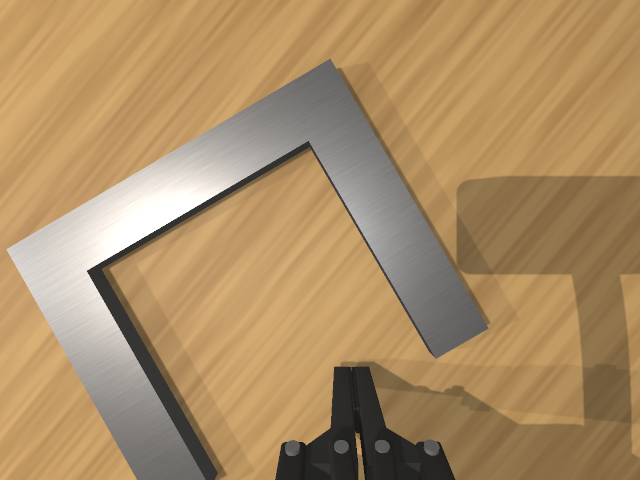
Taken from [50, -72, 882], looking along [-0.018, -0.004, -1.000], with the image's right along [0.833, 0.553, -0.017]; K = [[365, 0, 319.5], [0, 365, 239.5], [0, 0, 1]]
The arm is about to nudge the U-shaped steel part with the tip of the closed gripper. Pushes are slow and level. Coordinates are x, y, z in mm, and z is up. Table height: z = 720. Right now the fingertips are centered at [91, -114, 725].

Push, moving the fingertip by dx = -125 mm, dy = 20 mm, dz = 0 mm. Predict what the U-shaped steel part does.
It slides along with almost no turn.

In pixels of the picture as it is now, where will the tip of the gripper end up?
[137, 178]

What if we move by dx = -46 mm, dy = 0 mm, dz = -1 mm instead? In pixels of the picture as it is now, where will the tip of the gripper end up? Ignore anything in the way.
[262, 317]

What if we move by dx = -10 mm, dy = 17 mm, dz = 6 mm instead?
[355, 335]

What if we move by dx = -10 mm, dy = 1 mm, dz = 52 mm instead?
[337, 424]

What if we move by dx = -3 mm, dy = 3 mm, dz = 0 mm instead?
[350, 368]

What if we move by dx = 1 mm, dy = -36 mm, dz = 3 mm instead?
[307, 452]
